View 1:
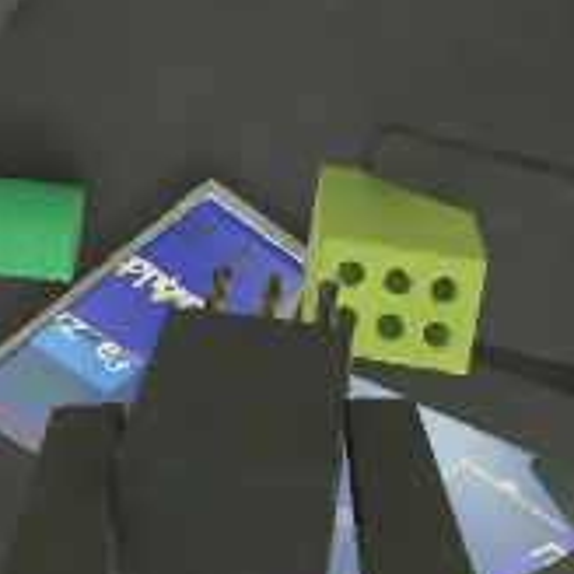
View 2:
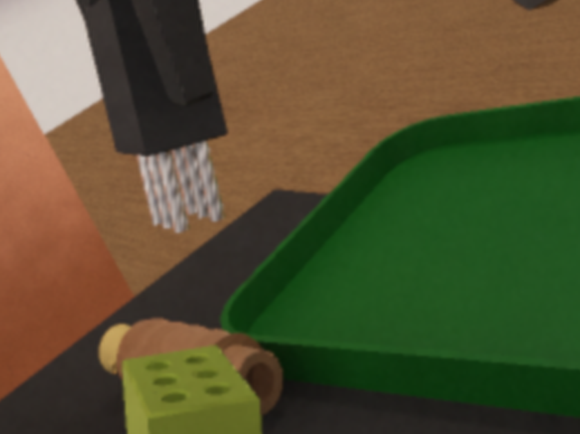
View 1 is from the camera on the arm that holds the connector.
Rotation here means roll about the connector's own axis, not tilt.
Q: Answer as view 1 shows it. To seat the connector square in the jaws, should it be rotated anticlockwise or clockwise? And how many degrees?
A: Anticlockwise, 3.2 deg

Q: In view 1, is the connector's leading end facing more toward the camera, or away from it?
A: Away

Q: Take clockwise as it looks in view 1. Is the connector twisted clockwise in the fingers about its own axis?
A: Yes
